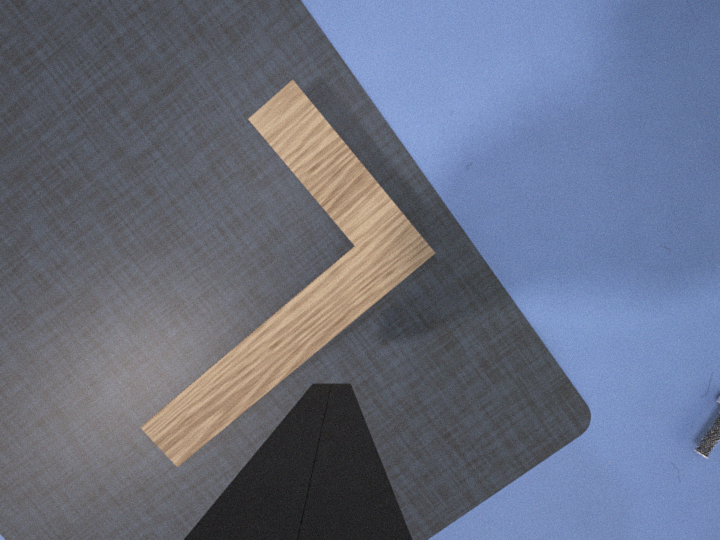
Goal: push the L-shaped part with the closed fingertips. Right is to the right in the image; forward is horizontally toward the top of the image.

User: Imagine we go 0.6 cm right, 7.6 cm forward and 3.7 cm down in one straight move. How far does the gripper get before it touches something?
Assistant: About 5.2 cm
